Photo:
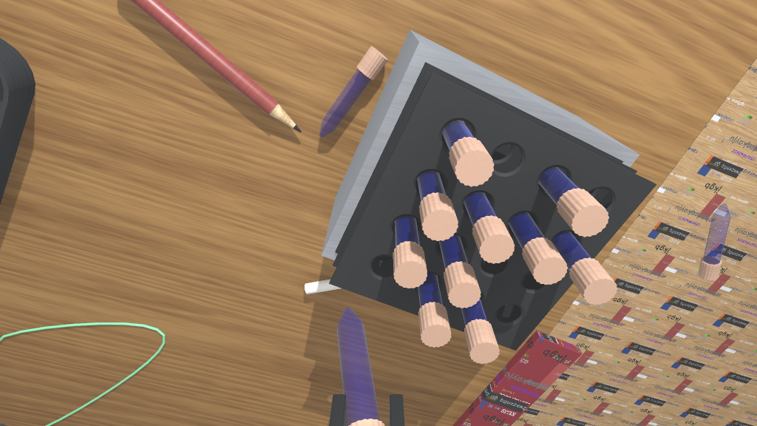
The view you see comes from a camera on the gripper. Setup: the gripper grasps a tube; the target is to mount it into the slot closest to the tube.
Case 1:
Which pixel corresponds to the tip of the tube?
(347, 309)

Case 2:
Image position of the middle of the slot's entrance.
(384, 267)

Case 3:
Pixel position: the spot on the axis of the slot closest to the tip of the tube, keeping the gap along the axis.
(384, 317)

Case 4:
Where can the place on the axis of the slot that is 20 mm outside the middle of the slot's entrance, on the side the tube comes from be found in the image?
(384, 295)

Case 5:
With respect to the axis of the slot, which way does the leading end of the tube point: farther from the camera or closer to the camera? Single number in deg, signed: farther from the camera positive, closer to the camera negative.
-7

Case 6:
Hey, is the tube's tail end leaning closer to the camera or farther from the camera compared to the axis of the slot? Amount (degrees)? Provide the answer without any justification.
Farther, 7°

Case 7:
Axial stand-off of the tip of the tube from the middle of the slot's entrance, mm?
33.3 mm

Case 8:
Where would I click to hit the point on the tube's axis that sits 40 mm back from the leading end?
(361, 408)

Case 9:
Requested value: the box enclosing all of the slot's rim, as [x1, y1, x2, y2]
[371, 256, 397, 278]

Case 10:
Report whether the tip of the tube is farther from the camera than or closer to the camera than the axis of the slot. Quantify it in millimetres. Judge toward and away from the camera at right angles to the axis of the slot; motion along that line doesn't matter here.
Closer, 3.0 mm

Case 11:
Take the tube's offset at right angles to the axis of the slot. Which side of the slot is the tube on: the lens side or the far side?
the lens side

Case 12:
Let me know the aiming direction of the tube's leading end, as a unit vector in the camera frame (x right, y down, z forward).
[-0.17, -0.59, 0.79]

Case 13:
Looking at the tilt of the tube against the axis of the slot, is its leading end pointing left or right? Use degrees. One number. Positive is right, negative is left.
-10

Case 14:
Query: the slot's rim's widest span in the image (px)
27 px

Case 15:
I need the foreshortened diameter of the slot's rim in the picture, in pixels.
22 px

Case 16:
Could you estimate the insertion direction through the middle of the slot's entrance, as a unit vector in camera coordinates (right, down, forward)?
[0.00, -0.49, 0.87]
